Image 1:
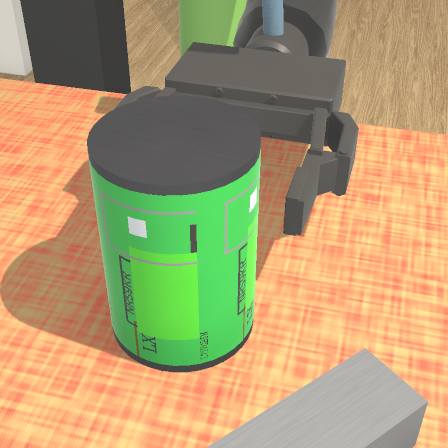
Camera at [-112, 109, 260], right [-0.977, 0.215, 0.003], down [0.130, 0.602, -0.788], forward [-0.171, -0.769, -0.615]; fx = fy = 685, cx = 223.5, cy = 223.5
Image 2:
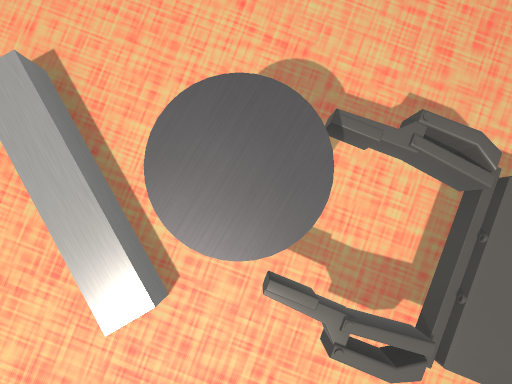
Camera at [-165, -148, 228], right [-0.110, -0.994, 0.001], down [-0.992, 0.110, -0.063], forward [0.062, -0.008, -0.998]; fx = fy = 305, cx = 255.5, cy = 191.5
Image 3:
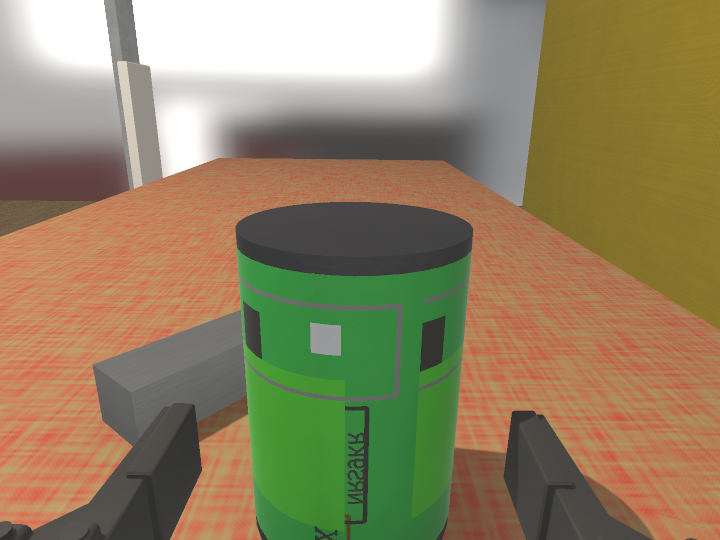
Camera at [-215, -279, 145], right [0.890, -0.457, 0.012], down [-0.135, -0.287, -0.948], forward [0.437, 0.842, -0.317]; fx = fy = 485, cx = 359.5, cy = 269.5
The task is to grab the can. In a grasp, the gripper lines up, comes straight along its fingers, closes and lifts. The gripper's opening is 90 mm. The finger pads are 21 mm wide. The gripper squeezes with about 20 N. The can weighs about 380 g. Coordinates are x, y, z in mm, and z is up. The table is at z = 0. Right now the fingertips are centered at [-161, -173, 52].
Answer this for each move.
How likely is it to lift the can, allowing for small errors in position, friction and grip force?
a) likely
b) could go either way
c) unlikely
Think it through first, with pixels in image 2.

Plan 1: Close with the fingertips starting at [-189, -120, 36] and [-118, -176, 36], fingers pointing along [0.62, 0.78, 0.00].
Open fingertips: [216, 253] and [291, 132]
Their height above the table: 36 mm
Way in: clear.
The fingers overlap it by 29 mm from their tips.
Width at the pads: 70 mm
Once gripped, the pads press on it about 15° from head-on.
Weight: about 380 g
Center of mass: [244, 179]
The pads can hold that.
Answer: a
